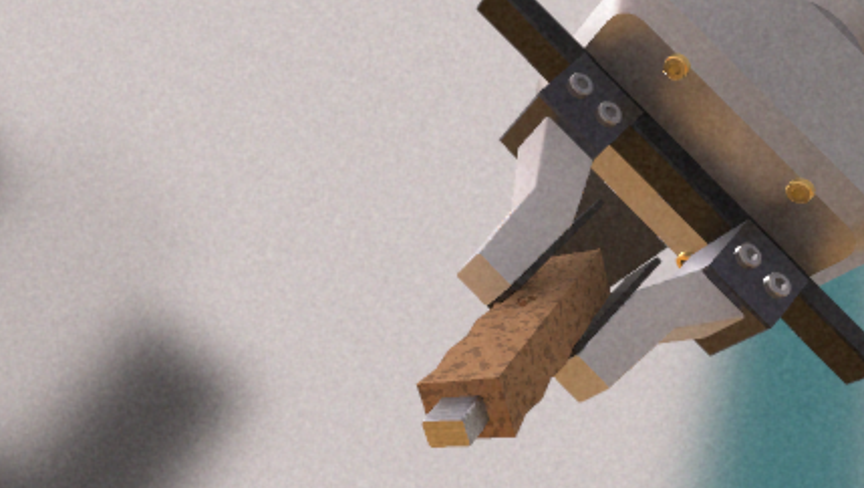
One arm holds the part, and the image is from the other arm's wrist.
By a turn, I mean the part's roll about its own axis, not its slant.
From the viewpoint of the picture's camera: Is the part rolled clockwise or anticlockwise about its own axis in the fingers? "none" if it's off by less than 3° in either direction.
clockwise

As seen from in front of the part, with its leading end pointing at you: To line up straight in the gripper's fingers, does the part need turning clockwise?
no

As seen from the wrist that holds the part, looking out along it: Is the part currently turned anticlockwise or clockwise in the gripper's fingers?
anticlockwise

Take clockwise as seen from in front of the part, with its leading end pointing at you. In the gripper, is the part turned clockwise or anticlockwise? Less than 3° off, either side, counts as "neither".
clockwise
